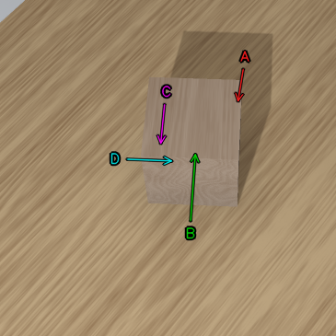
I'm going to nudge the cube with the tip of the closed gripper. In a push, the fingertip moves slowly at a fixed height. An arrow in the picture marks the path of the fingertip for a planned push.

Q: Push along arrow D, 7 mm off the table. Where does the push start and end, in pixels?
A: From (127, 159) to (171, 160)

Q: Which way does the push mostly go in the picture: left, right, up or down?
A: right

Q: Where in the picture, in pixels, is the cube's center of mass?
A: (194, 143)

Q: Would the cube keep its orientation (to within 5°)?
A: Yes
